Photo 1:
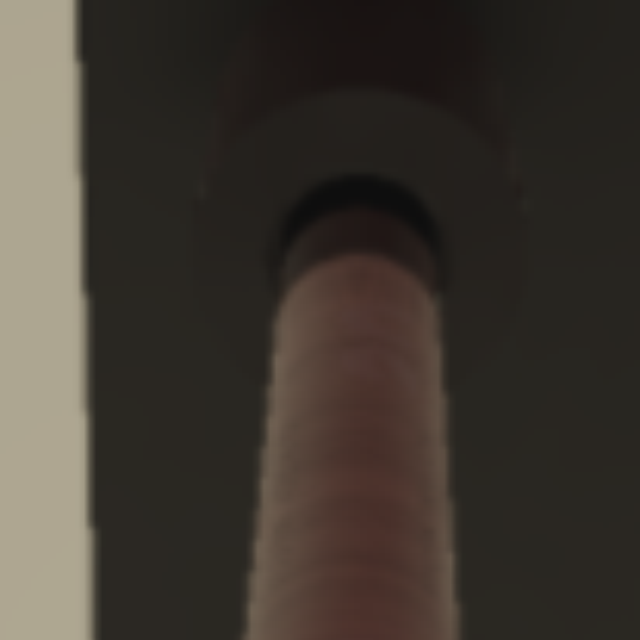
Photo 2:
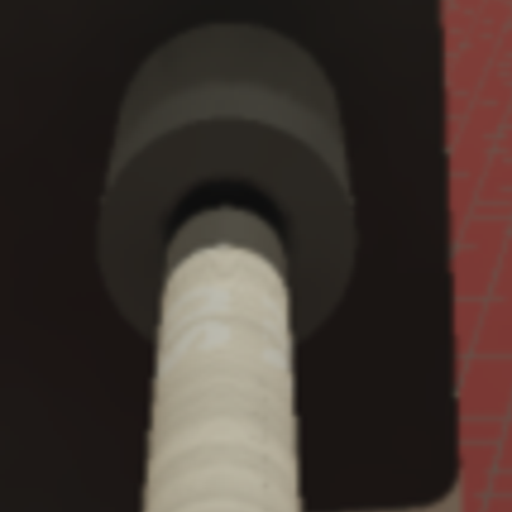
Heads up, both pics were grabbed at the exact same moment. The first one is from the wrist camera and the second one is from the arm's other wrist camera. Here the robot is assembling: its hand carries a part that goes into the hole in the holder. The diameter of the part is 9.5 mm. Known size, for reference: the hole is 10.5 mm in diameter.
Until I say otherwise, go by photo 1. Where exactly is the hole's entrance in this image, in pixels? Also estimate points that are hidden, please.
[359, 257]

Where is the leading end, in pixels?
[358, 278]

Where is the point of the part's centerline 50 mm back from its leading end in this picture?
[352, 612]

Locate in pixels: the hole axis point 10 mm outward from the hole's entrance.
[358, 308]

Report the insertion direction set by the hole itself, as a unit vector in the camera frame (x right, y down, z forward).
[0.04, -0.45, 0.89]

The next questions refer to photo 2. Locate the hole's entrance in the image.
[226, 244]

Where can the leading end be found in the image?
[225, 261]

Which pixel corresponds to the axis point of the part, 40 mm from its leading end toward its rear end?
[222, 464]

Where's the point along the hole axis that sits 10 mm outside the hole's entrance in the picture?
[224, 284]

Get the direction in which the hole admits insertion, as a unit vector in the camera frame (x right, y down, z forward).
[0.05, -0.44, 0.90]

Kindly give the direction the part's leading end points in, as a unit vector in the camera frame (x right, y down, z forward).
[0.05, -0.45, 0.89]

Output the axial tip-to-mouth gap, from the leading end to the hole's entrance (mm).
4.3 mm

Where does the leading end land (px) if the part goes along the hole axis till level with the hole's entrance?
[226, 244]

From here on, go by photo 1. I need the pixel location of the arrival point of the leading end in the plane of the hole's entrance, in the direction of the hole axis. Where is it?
[359, 257]

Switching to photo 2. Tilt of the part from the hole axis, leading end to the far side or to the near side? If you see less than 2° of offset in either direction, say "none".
none

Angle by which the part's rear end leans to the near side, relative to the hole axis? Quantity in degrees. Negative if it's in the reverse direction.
0

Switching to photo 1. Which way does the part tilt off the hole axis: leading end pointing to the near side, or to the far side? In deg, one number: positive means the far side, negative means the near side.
0
